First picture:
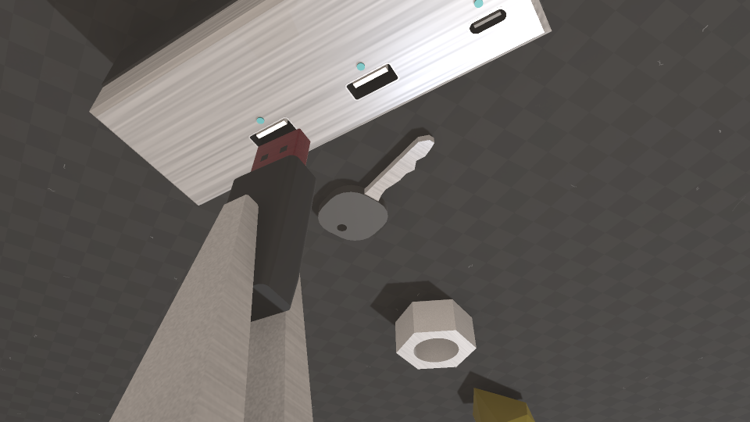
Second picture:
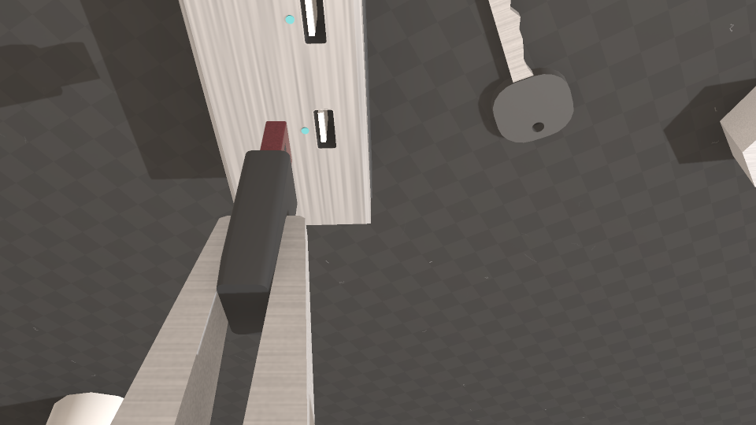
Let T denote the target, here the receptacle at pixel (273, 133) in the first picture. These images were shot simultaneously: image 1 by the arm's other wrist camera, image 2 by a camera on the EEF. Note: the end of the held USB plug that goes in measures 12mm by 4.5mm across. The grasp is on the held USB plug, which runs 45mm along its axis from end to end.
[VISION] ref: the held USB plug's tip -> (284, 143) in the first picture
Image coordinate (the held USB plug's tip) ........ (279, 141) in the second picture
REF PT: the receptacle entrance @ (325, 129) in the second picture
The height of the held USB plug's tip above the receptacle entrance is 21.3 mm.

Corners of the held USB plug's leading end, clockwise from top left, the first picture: (257, 146), (299, 127), (311, 141), (269, 159)
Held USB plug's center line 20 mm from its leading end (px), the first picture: (268, 206)
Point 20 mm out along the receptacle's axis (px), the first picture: (263, 183)
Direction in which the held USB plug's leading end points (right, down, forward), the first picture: [0.05, -0.72, 0.69]
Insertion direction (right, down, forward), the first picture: [-0.01, -0.72, 0.70]
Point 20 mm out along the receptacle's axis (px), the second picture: (321, 179)
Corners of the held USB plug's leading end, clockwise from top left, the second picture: (265, 120), (286, 120), (292, 160), (273, 160)
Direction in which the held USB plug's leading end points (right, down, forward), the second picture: [0.01, -0.74, 0.67]
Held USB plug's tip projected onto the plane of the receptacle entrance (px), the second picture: (288, 89)
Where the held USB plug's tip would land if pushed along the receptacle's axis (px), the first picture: (292, 91)
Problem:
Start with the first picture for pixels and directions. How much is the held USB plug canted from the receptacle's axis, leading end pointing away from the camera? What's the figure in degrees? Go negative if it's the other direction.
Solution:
-1
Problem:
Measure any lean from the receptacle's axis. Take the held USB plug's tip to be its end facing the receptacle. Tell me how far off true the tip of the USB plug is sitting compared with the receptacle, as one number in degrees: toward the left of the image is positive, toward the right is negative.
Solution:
-3°
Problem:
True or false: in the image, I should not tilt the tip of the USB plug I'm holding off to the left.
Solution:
False
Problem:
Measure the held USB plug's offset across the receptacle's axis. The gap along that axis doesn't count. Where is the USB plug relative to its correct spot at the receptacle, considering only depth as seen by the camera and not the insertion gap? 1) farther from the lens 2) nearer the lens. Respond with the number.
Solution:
2
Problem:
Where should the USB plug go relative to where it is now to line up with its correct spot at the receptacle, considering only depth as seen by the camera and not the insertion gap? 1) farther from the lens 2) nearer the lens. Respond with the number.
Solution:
1
